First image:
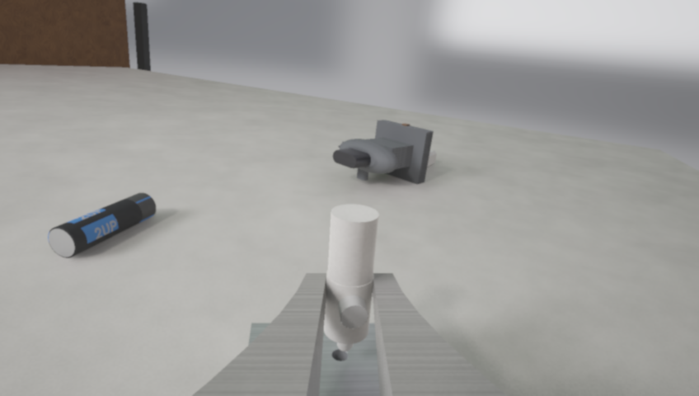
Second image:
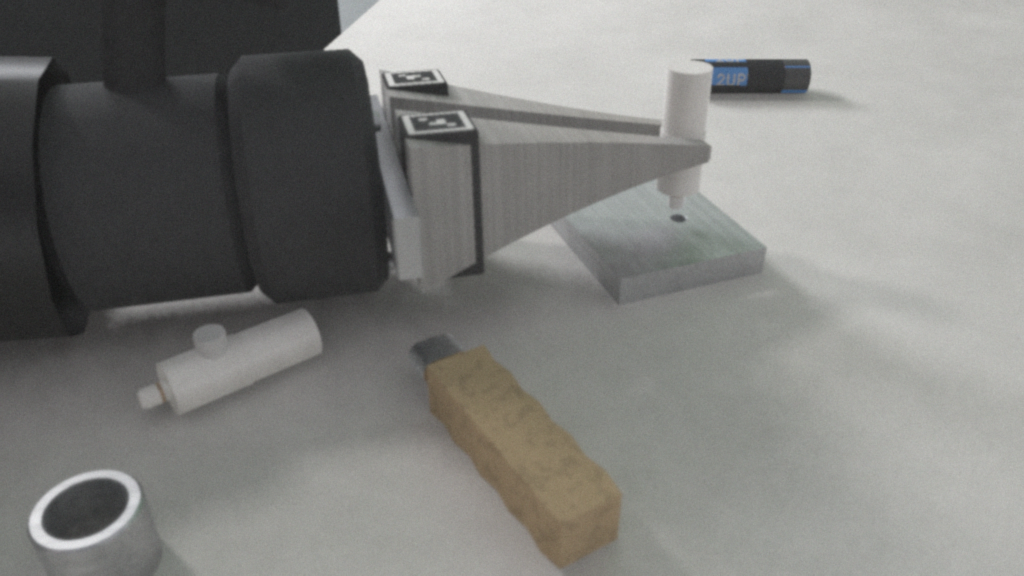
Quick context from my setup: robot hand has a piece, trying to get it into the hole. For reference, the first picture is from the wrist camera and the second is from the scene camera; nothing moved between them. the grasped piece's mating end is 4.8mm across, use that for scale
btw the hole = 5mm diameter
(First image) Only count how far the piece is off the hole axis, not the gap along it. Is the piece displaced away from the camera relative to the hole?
No
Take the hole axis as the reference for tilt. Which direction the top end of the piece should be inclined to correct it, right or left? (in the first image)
It should be inclined to the right.
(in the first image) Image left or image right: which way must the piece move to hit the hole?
Image left
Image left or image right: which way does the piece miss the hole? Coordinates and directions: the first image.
Image right
